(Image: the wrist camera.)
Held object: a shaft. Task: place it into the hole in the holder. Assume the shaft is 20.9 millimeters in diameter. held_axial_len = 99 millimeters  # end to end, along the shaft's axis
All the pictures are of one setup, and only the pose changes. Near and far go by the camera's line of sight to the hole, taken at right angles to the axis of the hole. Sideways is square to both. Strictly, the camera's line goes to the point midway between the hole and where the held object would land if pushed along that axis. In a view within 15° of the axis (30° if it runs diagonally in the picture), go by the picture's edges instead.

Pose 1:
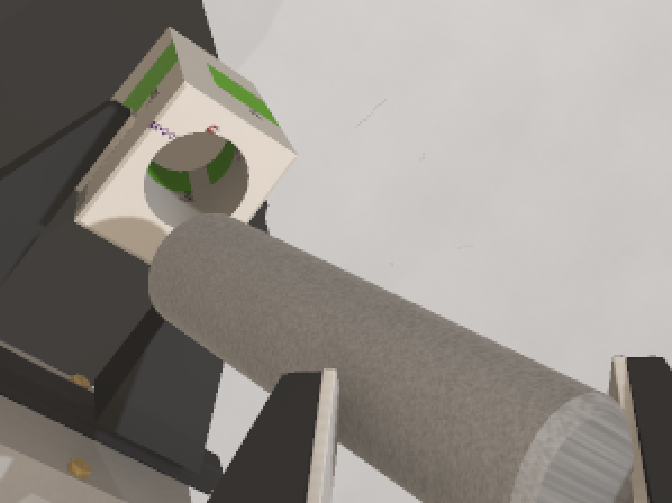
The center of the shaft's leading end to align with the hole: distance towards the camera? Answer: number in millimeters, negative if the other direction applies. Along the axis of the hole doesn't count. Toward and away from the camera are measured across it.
8.1
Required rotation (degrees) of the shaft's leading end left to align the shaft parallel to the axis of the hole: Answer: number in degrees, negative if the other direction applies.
-22

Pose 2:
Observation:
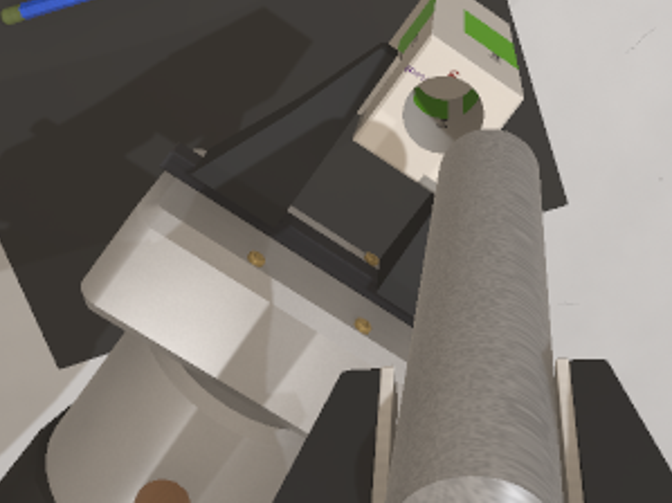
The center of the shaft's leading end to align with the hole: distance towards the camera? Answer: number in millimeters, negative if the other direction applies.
-5.1
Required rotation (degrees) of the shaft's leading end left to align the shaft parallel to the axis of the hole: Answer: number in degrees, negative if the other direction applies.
3

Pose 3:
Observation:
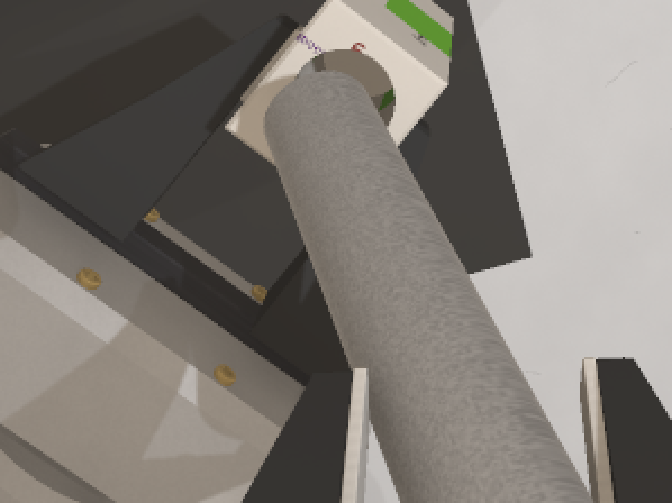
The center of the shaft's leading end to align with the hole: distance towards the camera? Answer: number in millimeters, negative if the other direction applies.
2.4
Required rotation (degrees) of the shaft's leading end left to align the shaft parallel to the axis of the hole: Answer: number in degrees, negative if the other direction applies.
-30

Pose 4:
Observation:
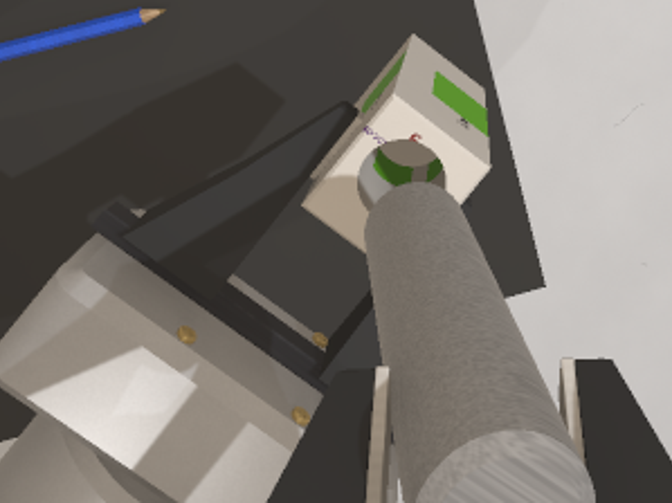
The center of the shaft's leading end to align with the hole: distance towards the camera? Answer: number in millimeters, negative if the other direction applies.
-1.3
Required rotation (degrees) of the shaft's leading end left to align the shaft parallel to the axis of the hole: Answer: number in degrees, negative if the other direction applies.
-8

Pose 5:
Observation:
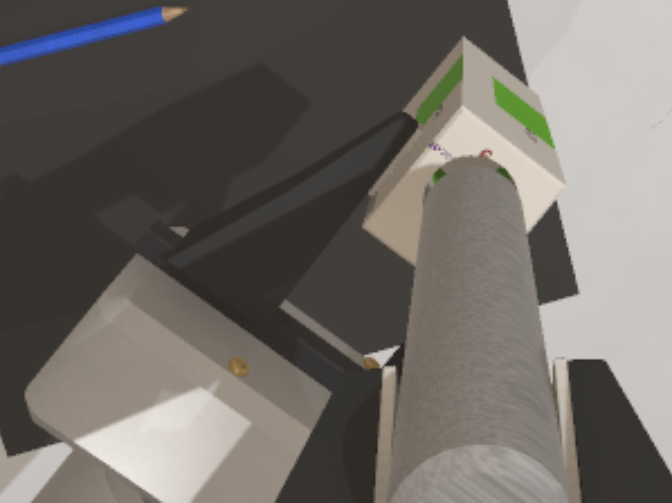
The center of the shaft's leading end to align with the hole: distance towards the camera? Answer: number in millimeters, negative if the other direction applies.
-2.1
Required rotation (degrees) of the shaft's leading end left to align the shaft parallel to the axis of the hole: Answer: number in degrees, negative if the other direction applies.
0

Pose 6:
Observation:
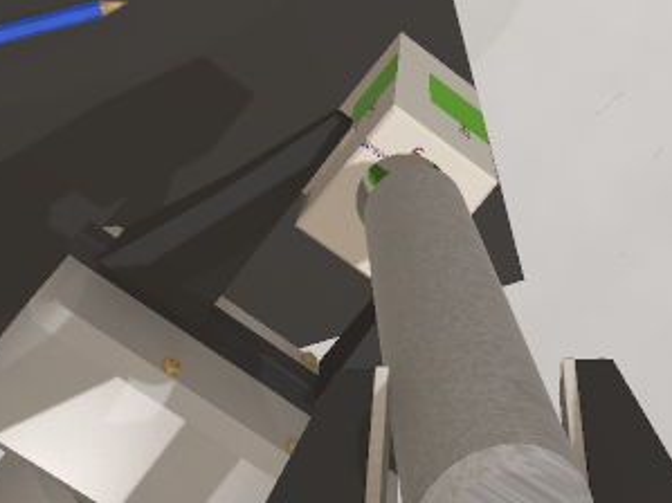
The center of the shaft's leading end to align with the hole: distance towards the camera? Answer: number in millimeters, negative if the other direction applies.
-3.6
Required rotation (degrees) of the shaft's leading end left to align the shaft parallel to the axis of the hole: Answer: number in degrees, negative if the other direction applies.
-6

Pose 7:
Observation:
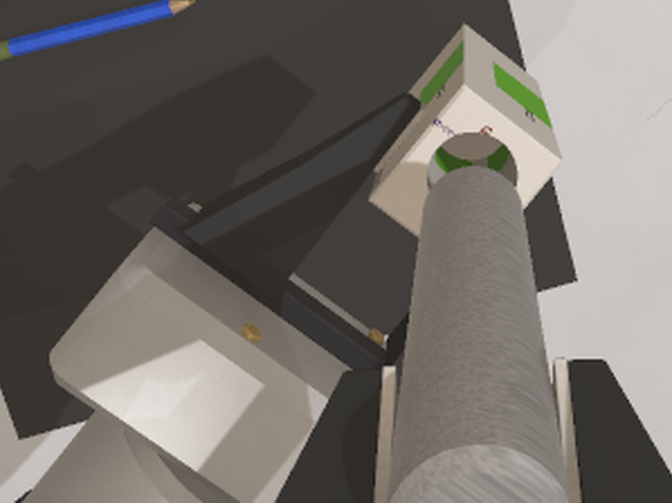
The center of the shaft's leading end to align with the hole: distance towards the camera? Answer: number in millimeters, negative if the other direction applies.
0.0
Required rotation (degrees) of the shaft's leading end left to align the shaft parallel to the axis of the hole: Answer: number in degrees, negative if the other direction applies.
0
